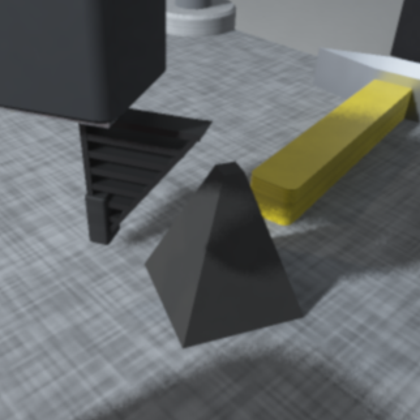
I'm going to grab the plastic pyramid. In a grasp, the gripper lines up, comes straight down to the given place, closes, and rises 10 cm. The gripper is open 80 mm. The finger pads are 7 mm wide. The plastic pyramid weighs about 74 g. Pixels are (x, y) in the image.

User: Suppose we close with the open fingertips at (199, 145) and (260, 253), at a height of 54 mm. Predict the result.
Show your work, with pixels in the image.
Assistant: Way in: clear.
The fingers overlap it by 11 mm from their tips.
Width at the pads: 16 mm
Once gripped, the pads press on it about 20° from head-on.
Weight: about 74 g
Center of mass: (222, 257), 1 mm horizontally from the middle of where it's gripped
The pads can hold that.
Answer: It's held firmly, and lifts cleanly.
